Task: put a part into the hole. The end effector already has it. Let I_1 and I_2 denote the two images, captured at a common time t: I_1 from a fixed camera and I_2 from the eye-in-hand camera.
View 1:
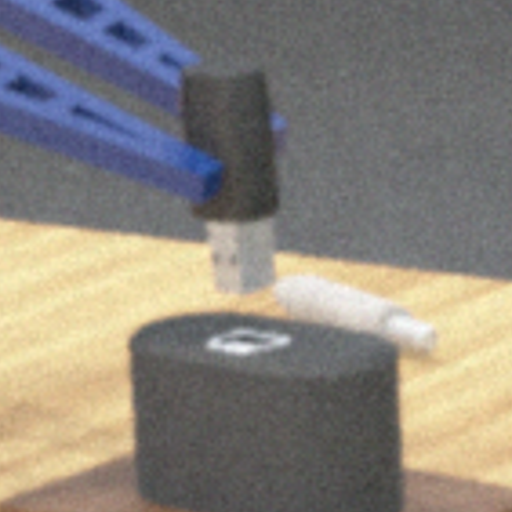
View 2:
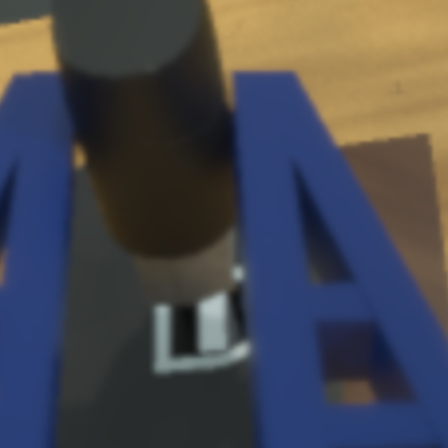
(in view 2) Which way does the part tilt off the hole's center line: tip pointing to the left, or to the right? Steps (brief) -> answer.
Tip at (192, 265)
30 mm back along its center line: (136, 44)
If it were straight, that would be at (108, 47)
The difference has a component of 26.6 px to the right
At about 14.3 px/mm, that's 26.6 / 14.3 = 1.9 mm
Its top leans asin(1.9 / 30) = 4° that way, so its tip points to the left
Answer: Left
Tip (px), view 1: (243, 288)
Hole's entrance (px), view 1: (245, 342)
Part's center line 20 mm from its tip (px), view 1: (231, 162)
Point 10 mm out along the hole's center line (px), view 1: (241, 279)
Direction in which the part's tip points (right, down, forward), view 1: [0.07, 0.93, 0.36]
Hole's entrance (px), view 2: (211, 315)
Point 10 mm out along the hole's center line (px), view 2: (189, 258)
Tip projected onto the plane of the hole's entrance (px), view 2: (210, 314)
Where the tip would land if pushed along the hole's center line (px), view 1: (245, 342)

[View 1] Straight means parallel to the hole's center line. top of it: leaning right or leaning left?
left

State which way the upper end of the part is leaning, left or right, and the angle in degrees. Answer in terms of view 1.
Left, 2 degrees
